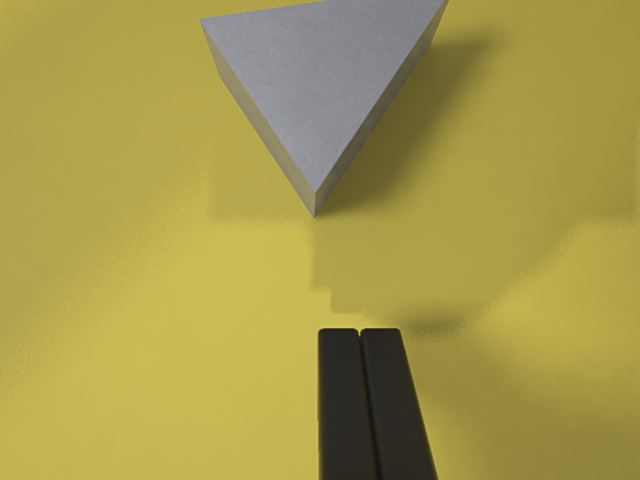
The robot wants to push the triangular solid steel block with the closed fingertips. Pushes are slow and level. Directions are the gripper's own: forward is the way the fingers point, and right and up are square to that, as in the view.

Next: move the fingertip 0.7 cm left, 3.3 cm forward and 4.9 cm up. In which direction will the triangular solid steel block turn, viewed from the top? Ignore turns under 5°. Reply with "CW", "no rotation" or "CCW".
CW
